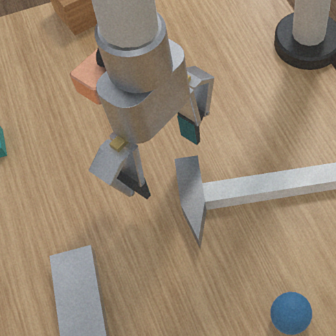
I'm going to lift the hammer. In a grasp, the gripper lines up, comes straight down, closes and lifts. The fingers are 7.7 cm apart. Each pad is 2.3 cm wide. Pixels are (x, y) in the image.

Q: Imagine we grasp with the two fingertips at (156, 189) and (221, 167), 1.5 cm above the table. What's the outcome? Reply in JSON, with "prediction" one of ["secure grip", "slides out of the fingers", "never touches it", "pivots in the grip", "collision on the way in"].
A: {"prediction": "secure grip"}
